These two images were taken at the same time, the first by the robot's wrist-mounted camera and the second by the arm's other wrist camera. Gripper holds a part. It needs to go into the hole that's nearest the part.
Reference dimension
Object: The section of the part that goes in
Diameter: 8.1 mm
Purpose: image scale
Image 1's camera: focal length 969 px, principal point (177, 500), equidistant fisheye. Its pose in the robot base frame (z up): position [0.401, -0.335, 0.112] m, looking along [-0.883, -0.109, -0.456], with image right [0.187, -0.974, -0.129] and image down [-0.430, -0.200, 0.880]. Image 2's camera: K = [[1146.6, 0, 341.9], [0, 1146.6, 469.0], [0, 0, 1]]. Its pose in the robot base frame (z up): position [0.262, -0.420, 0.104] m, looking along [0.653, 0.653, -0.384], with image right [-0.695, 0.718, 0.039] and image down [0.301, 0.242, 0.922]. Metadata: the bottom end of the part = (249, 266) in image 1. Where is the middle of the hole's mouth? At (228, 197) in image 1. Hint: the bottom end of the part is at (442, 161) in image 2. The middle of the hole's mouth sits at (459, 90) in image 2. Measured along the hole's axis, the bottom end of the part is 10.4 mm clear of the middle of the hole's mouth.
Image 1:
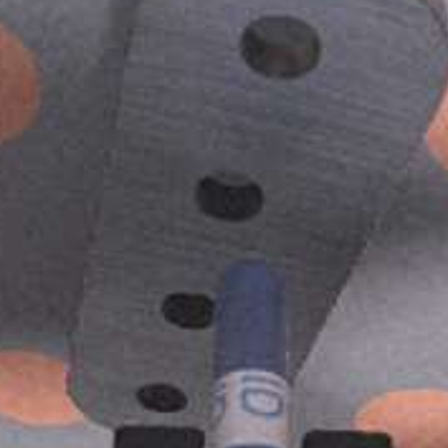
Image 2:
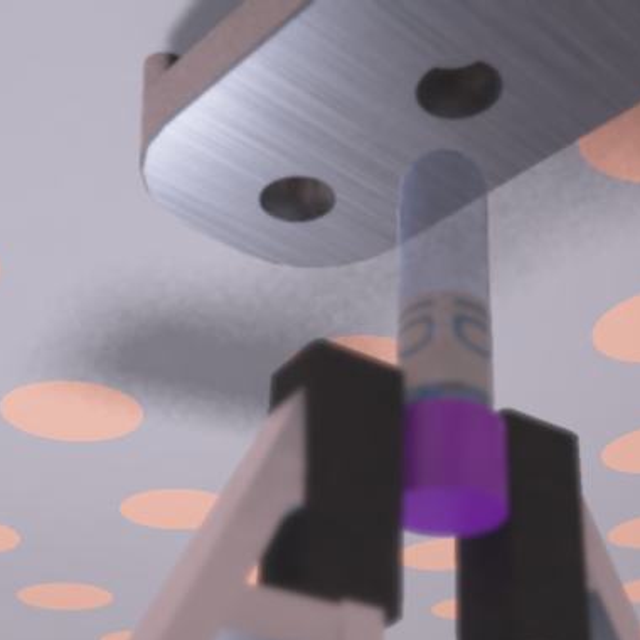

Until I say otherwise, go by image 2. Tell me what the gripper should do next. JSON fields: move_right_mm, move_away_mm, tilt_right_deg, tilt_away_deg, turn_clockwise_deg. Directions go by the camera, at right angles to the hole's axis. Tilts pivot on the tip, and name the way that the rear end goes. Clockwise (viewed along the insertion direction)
{"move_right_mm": 2.2, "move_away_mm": 2.8, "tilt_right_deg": 3, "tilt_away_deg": 4, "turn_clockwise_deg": 0}
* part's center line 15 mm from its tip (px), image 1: (251, 372)
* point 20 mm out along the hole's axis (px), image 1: (211, 323)
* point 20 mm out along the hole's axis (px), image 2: (476, 262)
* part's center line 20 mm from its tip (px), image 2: (444, 342)
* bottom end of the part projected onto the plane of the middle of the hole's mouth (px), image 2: (434, 73)
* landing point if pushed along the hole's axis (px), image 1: (257, 204)

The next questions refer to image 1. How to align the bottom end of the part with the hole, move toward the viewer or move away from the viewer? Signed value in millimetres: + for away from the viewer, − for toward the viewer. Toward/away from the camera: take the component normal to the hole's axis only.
-0.5
